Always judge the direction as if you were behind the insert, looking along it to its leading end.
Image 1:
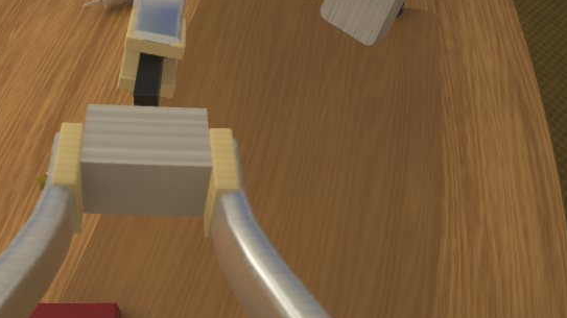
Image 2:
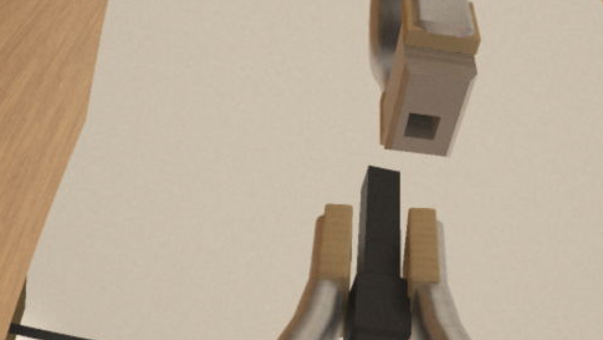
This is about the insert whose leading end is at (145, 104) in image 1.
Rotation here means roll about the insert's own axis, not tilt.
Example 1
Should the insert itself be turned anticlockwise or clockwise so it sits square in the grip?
Anticlockwise
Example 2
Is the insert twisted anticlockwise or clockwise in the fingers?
Clockwise
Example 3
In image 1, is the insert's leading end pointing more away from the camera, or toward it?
Toward
